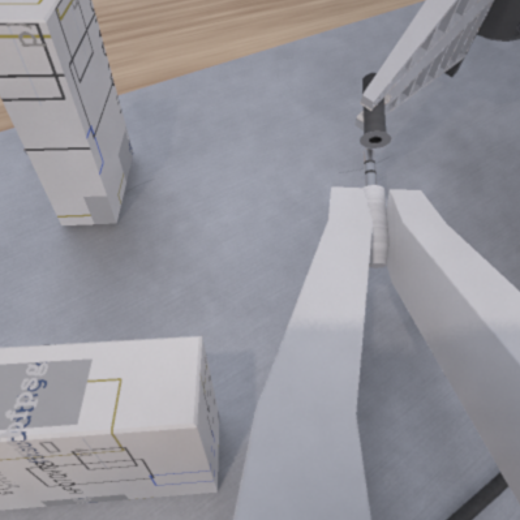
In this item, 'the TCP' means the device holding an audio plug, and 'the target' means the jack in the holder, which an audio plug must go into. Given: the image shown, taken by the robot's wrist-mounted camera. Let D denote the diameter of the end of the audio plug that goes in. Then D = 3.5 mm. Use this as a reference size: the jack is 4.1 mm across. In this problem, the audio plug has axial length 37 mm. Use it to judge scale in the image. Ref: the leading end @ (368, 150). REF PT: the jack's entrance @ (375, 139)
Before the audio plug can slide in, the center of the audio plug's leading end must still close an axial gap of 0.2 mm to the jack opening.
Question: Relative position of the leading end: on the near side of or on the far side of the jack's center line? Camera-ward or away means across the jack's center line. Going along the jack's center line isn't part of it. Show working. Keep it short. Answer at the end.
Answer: Leading end at (368, 150), jack at (375, 139)
Gap along the axis ≈ 0.2 mm
Pushed straight in, it lands at (368, 150)
Its miss has a component of 9.6 px to the far side
Scale that way ≈ 1.73 px/mm
Offset = 9.6 / 1.73 = 5.5 mm
=> Far side
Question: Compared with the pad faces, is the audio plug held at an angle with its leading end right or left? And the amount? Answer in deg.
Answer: Left, 2°
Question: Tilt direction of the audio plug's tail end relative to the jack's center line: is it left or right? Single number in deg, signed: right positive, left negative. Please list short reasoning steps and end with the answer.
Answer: Leading end at (368, 150)
30 mm back along its center line: (375, 241)
If it were straight, that would be at (372, 240)
The difference has a component of 3.4 px right
At about 3.53 px/mm, that's 3.4 / 3.53 = 1.0 mm
Its tail end leans asin(1.0 / 30) = 2° that way, so its leading end points left
=> 2
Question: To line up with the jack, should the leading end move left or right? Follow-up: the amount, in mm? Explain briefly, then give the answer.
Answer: Leading end at (368, 150), jack at (375, 139)
Gap along the axis ≈ 0.2 mm
Pushed straight in, it lands at (368, 150)
Its miss has a component of 7.1 px left
Scale that way ≈ 3.31 px/mm
Offset = 7.1 / 3.31 = 2.1 mm
=> Right, 2.1 mm
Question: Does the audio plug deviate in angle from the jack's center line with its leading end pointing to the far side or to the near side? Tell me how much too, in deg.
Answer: Near side, 1°
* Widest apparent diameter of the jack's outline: 14 px
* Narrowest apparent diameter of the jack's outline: 7 px
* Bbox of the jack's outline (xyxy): [368, 136, 382, 143]
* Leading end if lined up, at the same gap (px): (375, 140)
